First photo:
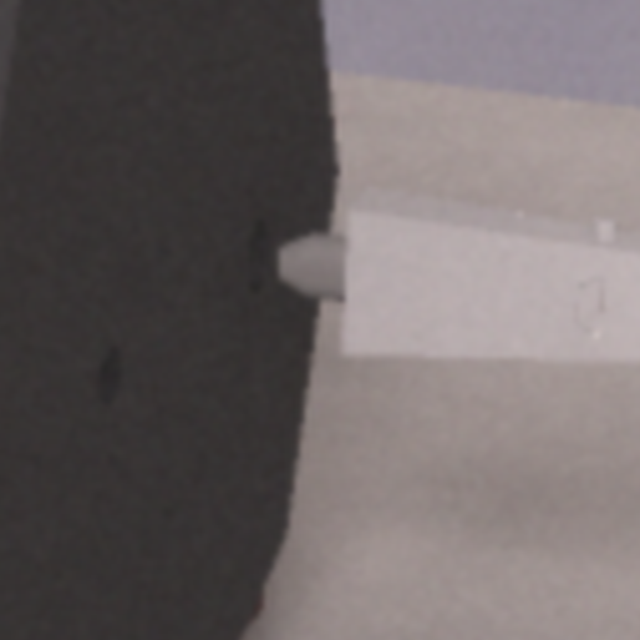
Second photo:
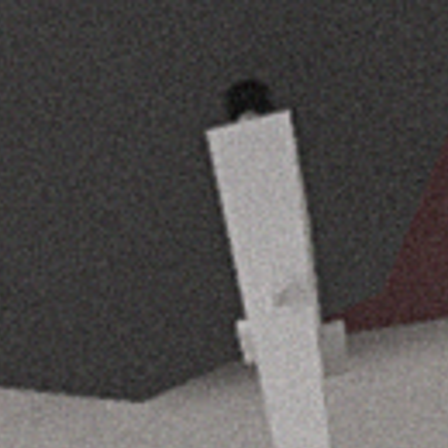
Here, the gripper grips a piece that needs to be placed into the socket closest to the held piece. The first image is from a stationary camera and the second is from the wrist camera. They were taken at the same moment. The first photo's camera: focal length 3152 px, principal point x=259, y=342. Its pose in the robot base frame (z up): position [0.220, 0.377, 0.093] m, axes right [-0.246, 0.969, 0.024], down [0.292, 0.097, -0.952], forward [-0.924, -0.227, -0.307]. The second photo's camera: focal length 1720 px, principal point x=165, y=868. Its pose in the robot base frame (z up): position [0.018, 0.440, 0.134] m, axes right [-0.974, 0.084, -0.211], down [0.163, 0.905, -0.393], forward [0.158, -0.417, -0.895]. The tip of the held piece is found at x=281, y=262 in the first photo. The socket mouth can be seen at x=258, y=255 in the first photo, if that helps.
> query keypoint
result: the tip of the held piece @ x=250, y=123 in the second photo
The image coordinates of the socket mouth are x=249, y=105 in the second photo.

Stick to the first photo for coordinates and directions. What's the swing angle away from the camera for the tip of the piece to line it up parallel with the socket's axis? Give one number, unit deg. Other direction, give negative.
5
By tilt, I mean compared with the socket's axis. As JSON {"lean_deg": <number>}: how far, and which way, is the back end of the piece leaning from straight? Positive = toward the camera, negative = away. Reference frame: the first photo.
{"lean_deg": -5}
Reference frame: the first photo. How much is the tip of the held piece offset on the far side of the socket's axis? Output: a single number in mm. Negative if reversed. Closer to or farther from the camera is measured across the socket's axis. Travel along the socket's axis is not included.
0.1
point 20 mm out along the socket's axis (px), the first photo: x=549, y=289
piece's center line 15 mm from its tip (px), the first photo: x=503, y=284
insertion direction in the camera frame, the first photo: [-0.95, -0.12, 0.29]
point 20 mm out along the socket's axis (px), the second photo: x=257, y=302
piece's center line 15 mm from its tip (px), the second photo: x=274, y=267
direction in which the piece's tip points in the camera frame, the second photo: [-0.10, -0.91, 0.41]
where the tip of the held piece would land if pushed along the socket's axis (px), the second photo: x=250, y=108
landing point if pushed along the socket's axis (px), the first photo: x=258, y=259
